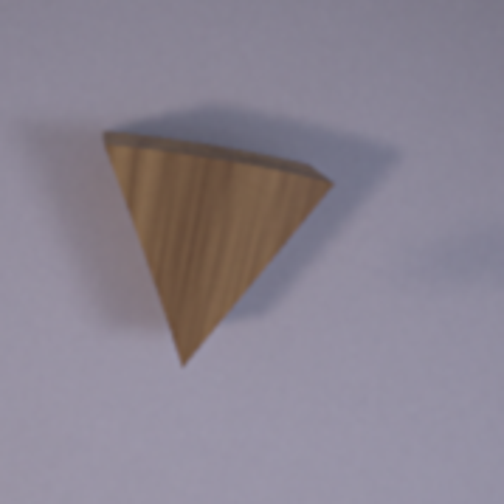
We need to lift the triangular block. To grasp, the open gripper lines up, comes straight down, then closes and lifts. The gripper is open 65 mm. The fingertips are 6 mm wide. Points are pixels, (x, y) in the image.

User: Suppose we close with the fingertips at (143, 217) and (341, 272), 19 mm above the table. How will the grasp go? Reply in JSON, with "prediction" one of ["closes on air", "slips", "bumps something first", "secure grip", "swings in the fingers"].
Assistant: {"prediction": "bumps something first"}
